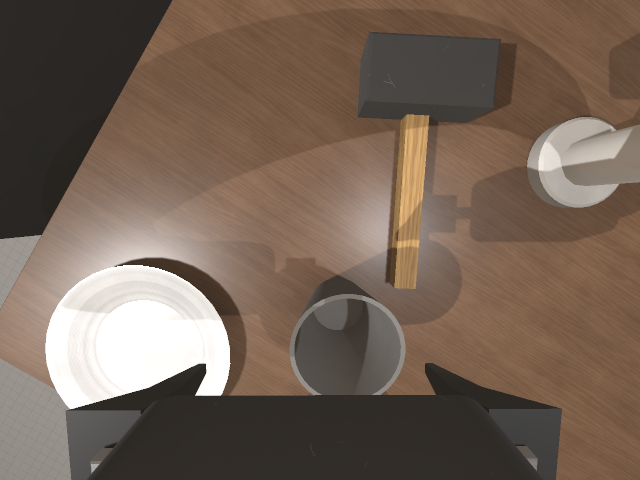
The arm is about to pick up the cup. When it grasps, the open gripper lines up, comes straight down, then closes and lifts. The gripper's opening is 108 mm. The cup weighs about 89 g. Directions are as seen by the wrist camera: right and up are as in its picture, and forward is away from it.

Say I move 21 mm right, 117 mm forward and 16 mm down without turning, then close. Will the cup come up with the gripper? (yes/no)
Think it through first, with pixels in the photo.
Open fingertips: (279, 331) and (404, 331)
Their height above the table: 76 mm
Way in: clear.
The fingers overlap it by 35 mm from their tips.
Width at the pads: 86 mm
Once gripped, the pads press on it head-on.
Weight: about 89 g
Center of mass: (341, 322), 9 mm horizontally from the middle of where it's gripped
The pads can hold that.
Answer: yes

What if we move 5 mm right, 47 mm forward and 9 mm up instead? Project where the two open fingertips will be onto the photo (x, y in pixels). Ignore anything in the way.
(240, 324) and (408, 323)

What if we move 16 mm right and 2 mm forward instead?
(239, 366) and (454, 365)

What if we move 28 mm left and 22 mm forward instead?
(171, 351) and (363, 351)
